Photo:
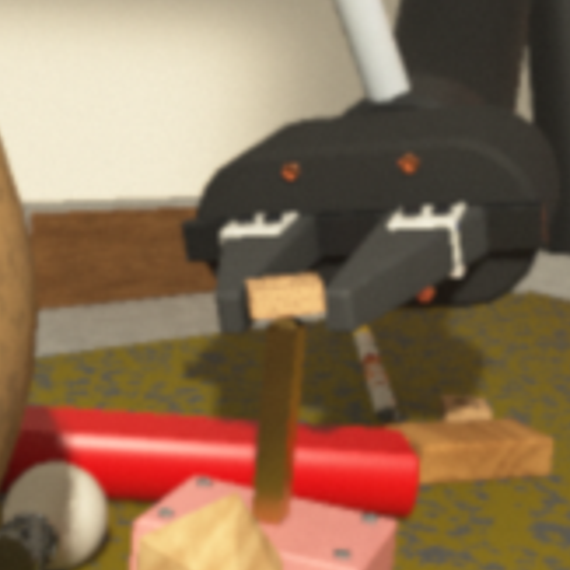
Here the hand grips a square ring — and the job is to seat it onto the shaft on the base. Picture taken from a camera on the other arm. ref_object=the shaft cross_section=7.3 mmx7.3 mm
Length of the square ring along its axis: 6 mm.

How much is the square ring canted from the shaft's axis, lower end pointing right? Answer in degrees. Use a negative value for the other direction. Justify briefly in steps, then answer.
Lower end at (286, 309)
10 mm back along its center line: (282, 266)
If it were straight, that would be at (289, 266)
The difference has a component of 7.6 px left
At about 4.37 px/mm, that's 7.6 / 4.37 = 1.7 mm
Its rear end leans asin(1.7 / 10) = 10° that way, so its lower end points right
So: 10

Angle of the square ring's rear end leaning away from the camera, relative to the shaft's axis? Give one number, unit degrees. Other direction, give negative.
1

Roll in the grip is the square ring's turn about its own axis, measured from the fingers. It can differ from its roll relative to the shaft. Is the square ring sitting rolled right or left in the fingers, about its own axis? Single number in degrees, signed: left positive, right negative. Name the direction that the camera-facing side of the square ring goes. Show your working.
Across its lower end, its midline runs from (250, 312) to (321, 306)
Square in the fingers, that would run from (252, 310) to (320, 308)
So it's rolled about 22° right
So: -22

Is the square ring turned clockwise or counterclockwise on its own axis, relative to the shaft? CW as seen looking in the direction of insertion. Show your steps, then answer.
Across its lower end, its midline runs from (250, 312) to (321, 306)
Matched to the shaft, that would run from (252, 310) to (320, 308)
So it's rolled about 22° counterclockwise
So: counterclockwise

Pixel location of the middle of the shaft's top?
(287, 317)

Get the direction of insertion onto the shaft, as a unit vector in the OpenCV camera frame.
[-0.07, 0.99, 0.12]

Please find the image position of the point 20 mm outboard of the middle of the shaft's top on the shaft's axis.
(294, 231)

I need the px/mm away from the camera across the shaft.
0.9

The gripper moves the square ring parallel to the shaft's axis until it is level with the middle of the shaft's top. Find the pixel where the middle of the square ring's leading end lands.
(285, 317)

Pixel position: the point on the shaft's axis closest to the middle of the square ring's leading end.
(288, 308)
